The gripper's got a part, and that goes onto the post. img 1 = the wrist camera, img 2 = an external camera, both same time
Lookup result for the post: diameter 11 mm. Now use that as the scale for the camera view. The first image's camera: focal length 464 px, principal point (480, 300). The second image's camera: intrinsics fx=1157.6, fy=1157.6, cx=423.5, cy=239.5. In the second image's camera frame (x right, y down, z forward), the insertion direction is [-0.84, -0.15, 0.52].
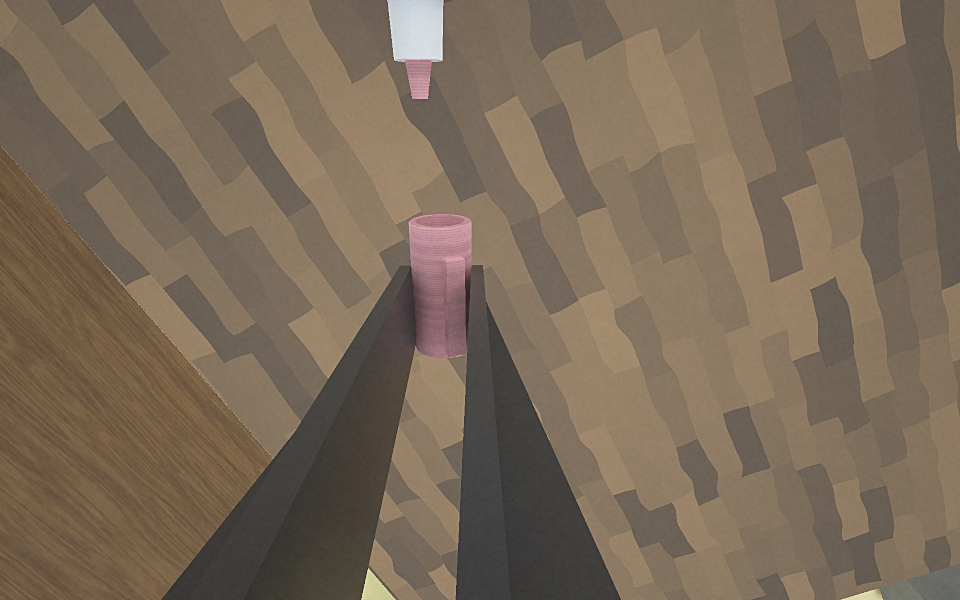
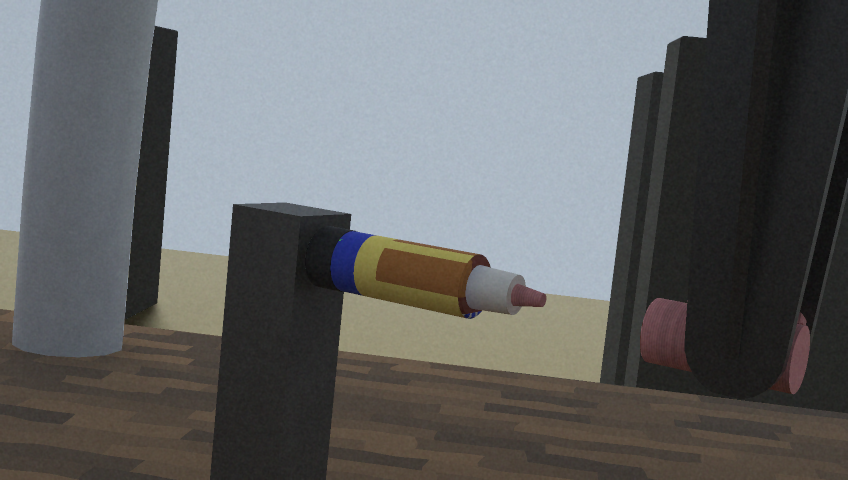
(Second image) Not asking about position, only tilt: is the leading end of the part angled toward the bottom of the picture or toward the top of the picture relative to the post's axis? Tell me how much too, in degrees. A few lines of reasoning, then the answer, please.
Leading end at (652, 329)
30 mm back along its center line: (782, 356)
If it were straight, that would be at (782, 356)
The difference has a component of 0.0 px toward the top of the picture
At about 4.63 px/mm, that's 0.0 / 4.63 = 0.0 mm
Its back end leans asin(0.0 / 30) = 0° that way
So: 0°
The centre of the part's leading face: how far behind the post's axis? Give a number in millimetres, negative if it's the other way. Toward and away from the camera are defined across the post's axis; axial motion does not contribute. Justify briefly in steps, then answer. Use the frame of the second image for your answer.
The second image: leading end at (652, 329), post at (543, 300)
The first image: leading end at (440, 220), post at (420, 99)
Let g be the gap along the axis, d the offset away from the second image's camera, and s the offset downward in the second image
s ≈ 1.7 mm
In the second image it looks 25.7 mm out along the axis: 0.9 g + 0.43 d = 25.7
In the first image it looks 3.4 mm across the axis (right is positive): 1.0 d - 0.07 s = 3.4
Solving: g = 26.9 mm, d = 3.5 mm
So: 3.5
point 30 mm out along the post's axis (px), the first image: (426, 236)
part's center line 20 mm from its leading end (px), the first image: (442, 297)
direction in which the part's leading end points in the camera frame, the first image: [0.00, -0.92, -0.39]
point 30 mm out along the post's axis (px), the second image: (661, 324)
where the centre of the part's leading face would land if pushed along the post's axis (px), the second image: (547, 308)
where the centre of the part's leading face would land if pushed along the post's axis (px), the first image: (435, 99)
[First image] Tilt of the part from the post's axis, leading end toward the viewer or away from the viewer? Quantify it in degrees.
0°
